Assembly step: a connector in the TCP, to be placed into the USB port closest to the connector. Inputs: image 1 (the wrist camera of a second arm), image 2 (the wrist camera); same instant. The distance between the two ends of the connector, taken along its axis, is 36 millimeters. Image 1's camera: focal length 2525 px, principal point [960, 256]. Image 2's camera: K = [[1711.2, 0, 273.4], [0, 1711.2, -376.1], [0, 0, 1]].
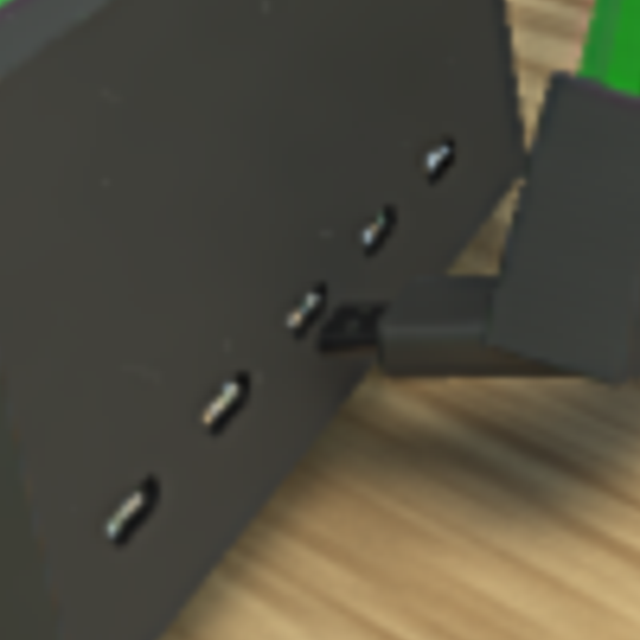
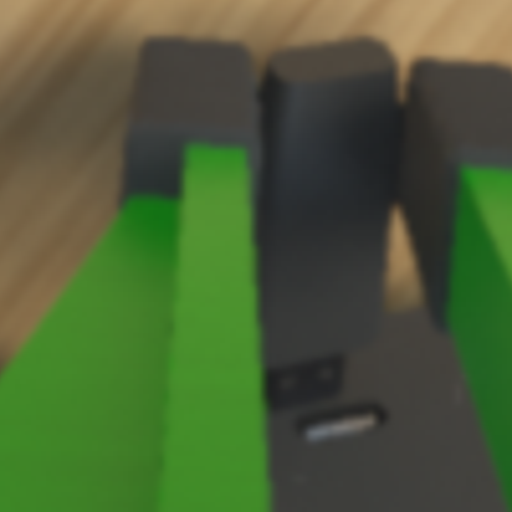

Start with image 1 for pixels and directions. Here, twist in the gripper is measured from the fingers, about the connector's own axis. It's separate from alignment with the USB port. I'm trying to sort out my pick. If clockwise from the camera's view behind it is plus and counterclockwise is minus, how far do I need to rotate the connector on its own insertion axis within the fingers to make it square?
21°

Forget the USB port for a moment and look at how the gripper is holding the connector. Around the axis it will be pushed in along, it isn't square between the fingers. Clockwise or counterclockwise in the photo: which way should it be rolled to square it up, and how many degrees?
clockwise, 21 degrees

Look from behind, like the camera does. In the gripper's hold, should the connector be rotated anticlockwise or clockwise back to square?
It should be rotated clockwise by 21 degrees.

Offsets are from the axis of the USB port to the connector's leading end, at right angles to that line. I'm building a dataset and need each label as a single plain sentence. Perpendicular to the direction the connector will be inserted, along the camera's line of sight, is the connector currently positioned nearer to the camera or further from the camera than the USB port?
It is positioned further from the camera.

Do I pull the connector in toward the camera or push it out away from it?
Pull it in toward the camera, 4.0 mm.

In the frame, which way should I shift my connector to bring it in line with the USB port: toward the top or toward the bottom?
top

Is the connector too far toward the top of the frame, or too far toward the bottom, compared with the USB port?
Too far toward the bottom

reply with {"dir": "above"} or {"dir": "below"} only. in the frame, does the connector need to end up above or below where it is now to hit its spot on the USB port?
{"dir": "above"}
